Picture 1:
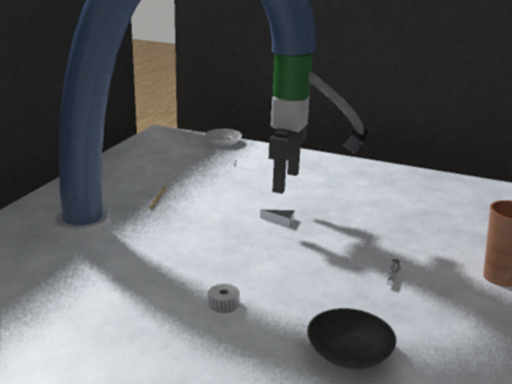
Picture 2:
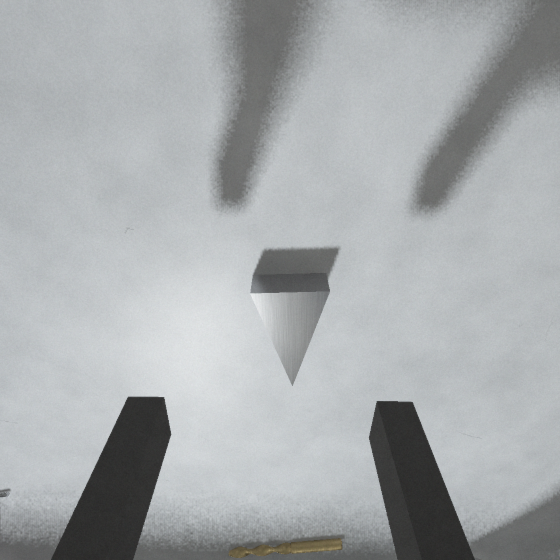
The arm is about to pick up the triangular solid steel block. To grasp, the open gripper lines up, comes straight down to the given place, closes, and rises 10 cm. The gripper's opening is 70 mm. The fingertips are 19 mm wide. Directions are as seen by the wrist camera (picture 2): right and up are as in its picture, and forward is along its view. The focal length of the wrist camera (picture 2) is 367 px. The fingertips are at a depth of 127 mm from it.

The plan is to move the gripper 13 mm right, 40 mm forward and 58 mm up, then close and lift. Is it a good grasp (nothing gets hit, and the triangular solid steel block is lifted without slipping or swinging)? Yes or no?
No

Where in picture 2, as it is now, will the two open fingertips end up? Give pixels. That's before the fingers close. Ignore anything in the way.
(223, 253) and (378, 257)

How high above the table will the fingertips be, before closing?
7 mm

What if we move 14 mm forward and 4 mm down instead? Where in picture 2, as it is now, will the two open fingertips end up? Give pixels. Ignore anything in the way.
(180, 410) and (362, 414)

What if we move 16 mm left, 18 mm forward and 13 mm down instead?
(141, 430) and (319, 433)

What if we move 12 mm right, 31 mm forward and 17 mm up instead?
(219, 346) and (382, 349)

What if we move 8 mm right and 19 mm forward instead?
(203, 395) and (379, 398)
